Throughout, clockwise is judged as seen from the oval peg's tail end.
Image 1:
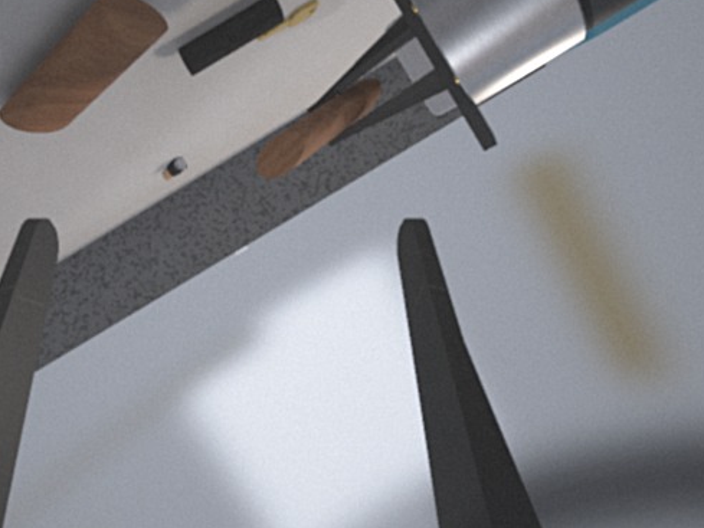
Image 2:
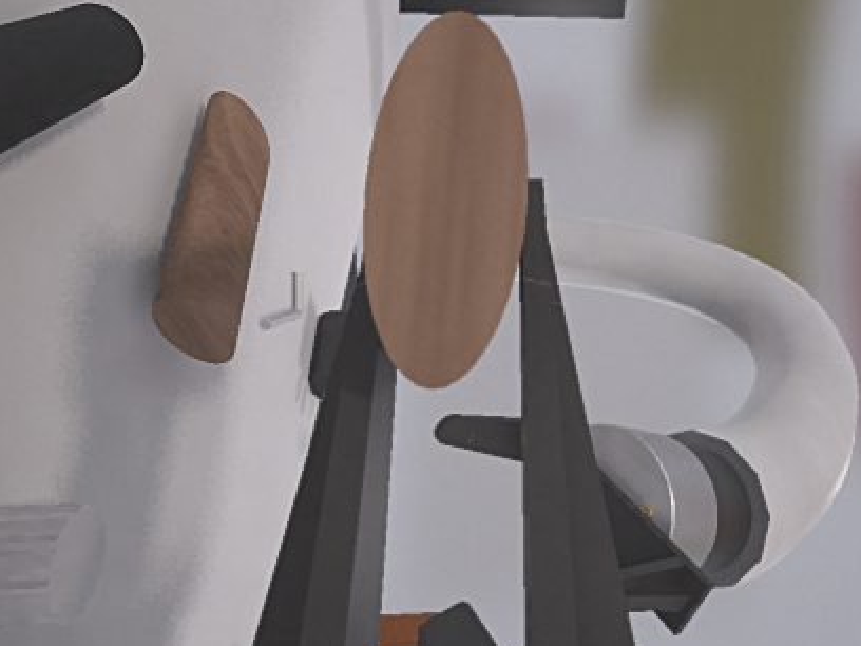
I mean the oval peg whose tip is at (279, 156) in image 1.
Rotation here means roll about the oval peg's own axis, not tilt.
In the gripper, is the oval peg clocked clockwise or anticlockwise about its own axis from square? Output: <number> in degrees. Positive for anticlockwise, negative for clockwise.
-4
